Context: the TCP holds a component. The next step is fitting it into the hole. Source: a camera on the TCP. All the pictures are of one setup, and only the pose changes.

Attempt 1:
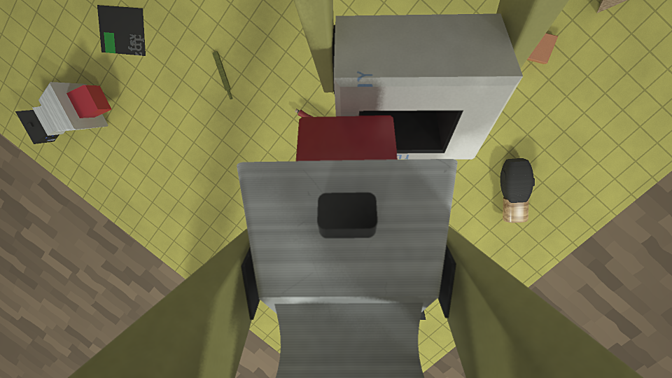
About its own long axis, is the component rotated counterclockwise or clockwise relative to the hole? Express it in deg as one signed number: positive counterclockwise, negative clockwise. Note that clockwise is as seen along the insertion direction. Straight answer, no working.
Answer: 0
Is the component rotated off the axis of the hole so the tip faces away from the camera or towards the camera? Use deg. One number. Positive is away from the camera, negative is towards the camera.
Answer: 1
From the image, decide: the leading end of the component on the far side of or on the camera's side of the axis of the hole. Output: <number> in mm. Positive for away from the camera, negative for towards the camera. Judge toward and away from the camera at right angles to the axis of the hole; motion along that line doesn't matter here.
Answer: -2.7

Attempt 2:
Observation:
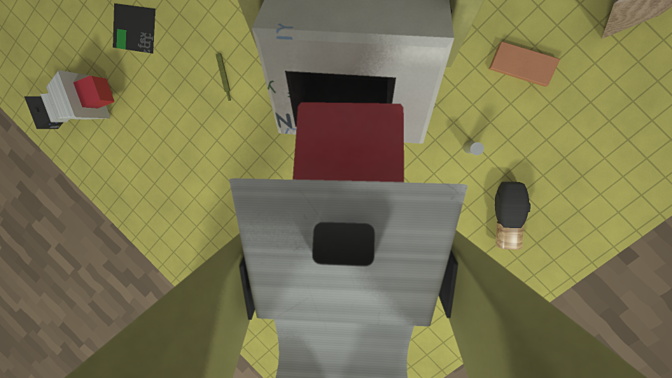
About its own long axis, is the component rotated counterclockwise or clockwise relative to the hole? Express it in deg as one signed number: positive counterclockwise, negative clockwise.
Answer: 0
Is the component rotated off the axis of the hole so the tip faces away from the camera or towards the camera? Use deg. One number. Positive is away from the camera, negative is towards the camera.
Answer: -19

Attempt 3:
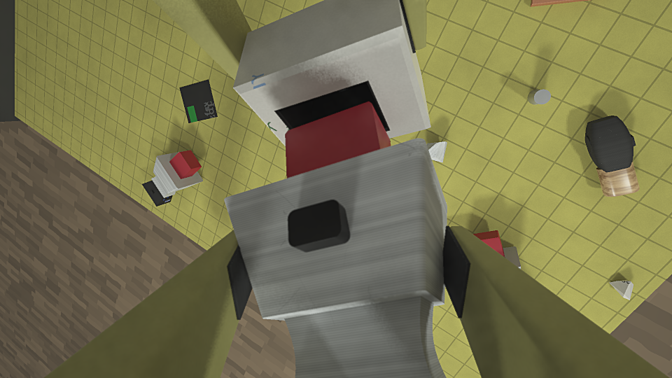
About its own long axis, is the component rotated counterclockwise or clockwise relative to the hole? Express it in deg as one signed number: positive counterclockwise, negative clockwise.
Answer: 0
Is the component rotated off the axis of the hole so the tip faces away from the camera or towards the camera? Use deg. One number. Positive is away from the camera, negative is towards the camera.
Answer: -5
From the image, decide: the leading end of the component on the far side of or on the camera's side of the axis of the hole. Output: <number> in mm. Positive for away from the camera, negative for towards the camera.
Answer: 1.9

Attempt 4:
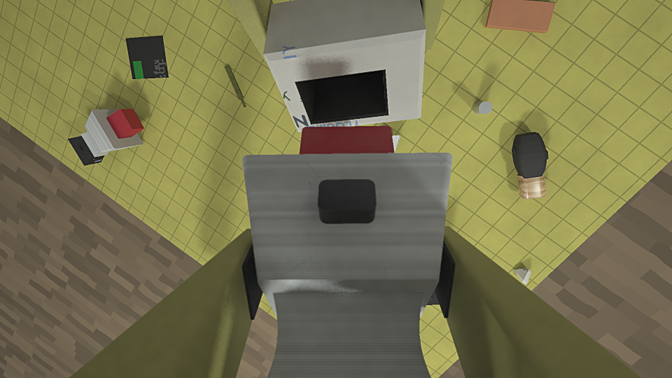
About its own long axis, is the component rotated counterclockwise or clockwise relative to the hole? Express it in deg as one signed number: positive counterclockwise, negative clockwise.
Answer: -8
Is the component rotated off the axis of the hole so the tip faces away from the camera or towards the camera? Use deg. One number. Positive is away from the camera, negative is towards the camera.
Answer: 9
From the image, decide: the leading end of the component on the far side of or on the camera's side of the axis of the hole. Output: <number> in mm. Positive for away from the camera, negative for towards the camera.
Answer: 2.8

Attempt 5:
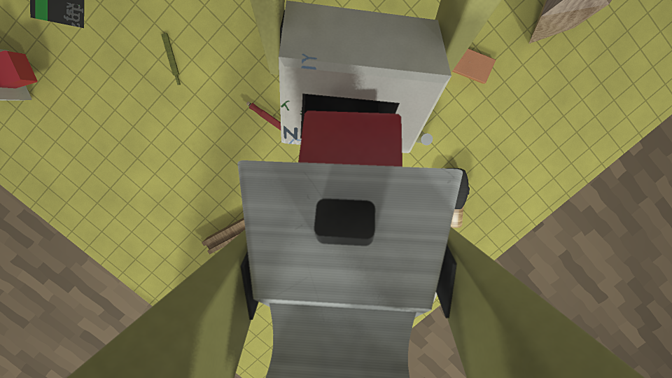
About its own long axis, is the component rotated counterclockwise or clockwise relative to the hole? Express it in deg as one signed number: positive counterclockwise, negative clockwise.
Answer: 9
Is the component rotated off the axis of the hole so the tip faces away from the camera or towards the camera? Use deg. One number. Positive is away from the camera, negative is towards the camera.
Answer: -4
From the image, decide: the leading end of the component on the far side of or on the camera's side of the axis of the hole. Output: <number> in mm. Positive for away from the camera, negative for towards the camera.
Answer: -5.4

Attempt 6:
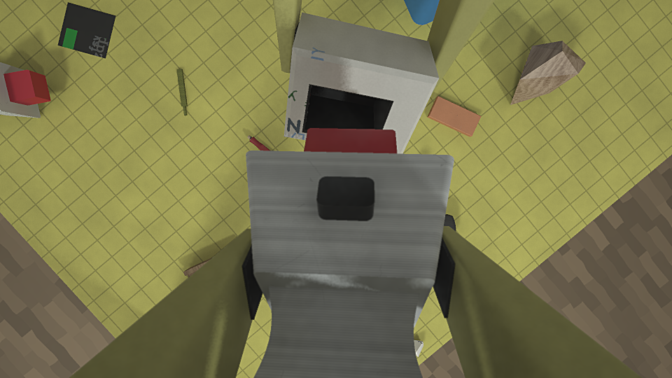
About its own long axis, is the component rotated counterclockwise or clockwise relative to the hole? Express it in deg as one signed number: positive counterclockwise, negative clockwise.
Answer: 13
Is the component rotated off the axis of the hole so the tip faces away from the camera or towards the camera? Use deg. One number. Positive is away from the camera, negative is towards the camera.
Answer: 0
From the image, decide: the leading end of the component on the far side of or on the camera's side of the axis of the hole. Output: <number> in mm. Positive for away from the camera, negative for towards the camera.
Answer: -0.5

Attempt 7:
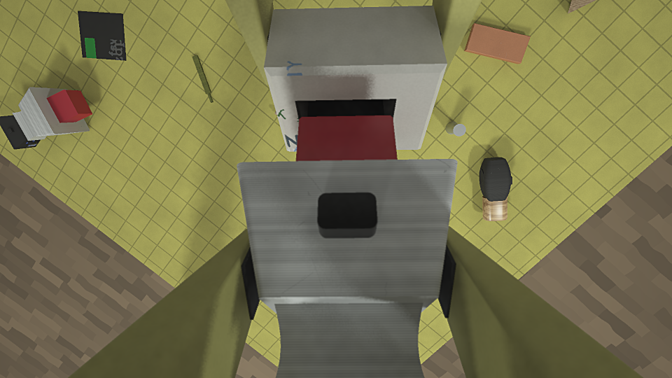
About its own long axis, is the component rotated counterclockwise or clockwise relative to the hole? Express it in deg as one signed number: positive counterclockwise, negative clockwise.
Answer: 0
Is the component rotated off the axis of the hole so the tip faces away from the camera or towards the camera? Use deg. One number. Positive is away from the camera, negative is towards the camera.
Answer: 0
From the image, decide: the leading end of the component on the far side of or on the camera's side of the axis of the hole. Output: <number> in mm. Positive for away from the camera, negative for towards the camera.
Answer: 0.0

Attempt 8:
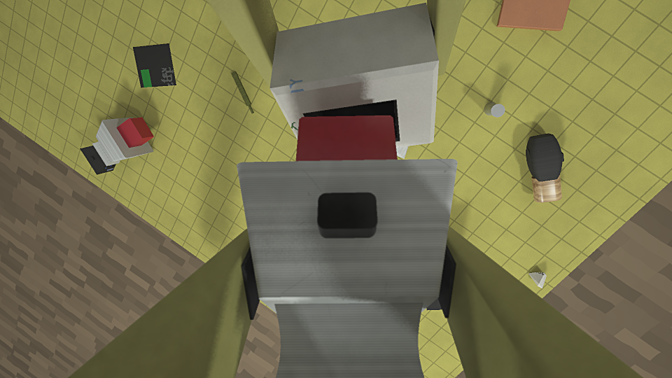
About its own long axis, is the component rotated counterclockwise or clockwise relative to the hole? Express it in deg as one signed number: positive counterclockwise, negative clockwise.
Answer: -10
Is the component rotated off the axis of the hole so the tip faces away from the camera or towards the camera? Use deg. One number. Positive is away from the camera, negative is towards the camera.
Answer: 1
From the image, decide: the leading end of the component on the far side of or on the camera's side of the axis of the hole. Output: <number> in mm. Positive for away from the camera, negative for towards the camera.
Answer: -6.8
